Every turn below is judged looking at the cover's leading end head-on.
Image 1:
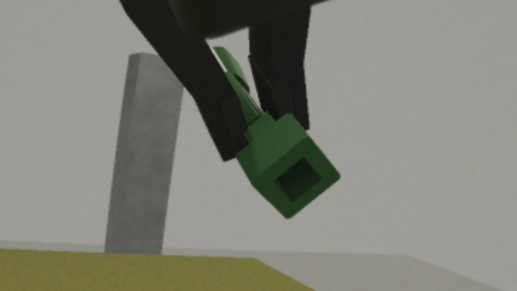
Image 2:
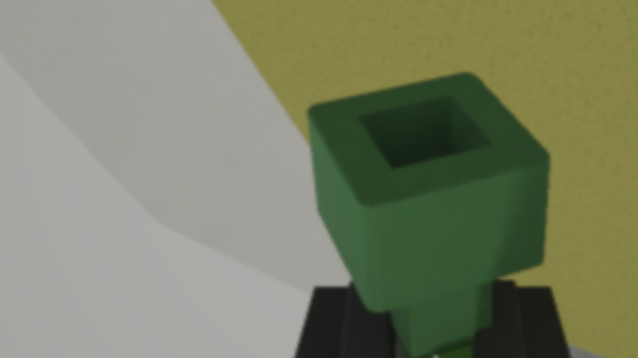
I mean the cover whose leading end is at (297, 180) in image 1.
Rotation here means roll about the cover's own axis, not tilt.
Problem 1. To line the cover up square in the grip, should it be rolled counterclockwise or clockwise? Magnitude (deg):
22° clockwise
